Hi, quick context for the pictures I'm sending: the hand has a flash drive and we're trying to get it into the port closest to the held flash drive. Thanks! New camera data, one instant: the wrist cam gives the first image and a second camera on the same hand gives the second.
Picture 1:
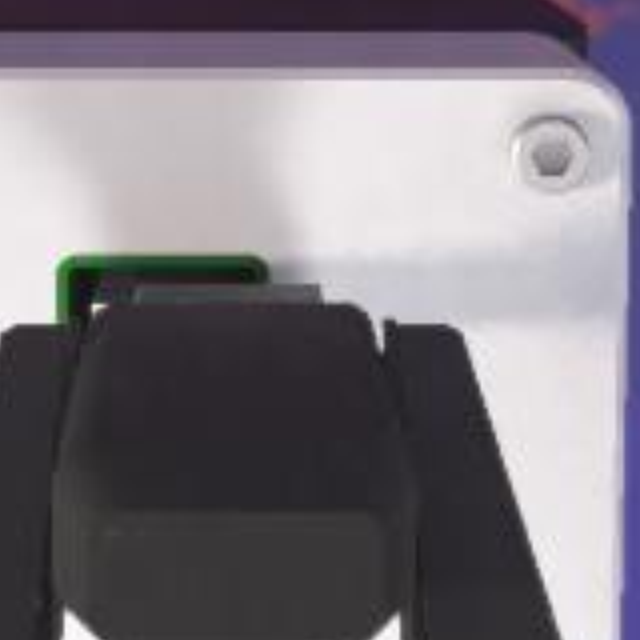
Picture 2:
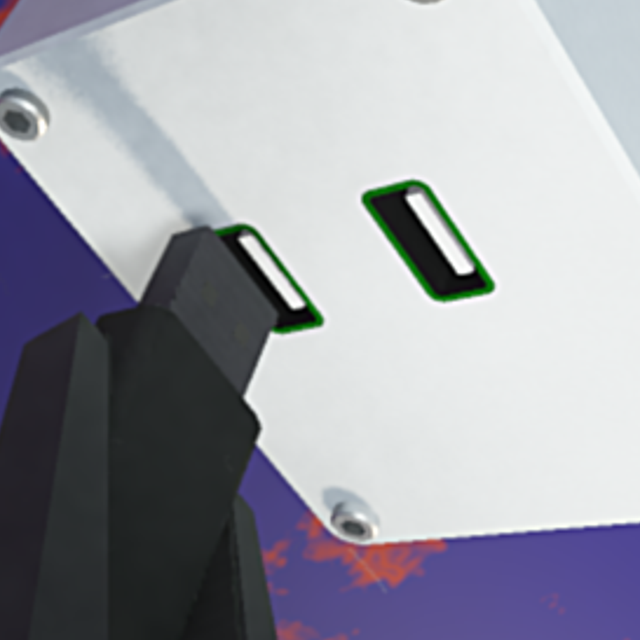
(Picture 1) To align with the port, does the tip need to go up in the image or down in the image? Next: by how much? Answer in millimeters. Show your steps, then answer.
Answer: Tip at x=229, y=316, port at x=163, y=304
Gap along the axis ≈ 3.3 mm
Pushed straight in, it lands at x=229, y=304
Its miss has a component of 0.4 px down in the image
Scale that way ≈ 14.73 px/mm
Offset = 0.4 / 14.73 = 0.0 mm
Answer: 0.0 mm
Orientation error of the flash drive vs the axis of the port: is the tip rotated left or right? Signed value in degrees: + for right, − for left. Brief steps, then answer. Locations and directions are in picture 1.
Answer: Tip at x=229, y=316
30 mm back along its center line: x=232, y=459
If it were straight, that would be at x=228, y=457
The difference has a component of 4.0 px right
At about 19.4 px/mm, that's 4.0 / 19.4 = 0.2 mm
Its rear end leans asin(0.2 / 30) = 0° that way
Answer: 0
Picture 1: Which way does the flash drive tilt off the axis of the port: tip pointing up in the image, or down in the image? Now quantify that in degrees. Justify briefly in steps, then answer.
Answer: Tip at x=229, y=316
30 mm back along its center line: x=232, y=459
If it were straight, that would be at x=228, y=457
The difference has a component of 2.6 px down in the image
At about 18.84 px/mm, that's 2.6 / 18.84 = 0.1 mm
Its rear end leans asin(0.1 / 30) = 0° that way
Answer: 0 degrees
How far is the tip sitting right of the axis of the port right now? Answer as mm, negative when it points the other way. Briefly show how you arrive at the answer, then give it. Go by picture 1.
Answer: Tip at x=229, y=316, port at x=163, y=304
Gap along the axis ≈ 3.3 mm
Pushed straight in, it lands at x=229, y=304
Its miss has a component of 65.9 px right
Scale that way ≈ 15.04 px/mm
Offset = 65.9 / 15.04 = 4.4 mm
Answer: +4.4
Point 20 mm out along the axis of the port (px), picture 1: x=152, y=386
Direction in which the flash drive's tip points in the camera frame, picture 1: [-0.01, -0.12, 0.99]
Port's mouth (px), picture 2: x=262, y=280
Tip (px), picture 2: x=226, y=273
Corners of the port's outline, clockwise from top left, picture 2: x=203, y=239, x=248, y=227, x=319, y=321, x=275, y=330
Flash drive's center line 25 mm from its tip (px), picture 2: x=128, y=491
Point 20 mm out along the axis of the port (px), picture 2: x=192, y=446
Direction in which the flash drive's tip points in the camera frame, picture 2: [0.35, -0.67, 0.65]
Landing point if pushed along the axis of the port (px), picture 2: x=237, y=248
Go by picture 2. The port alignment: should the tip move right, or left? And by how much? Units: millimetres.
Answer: Right, 3.3 mm
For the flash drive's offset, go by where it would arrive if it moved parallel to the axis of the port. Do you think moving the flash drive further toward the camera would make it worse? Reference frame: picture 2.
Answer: Yes
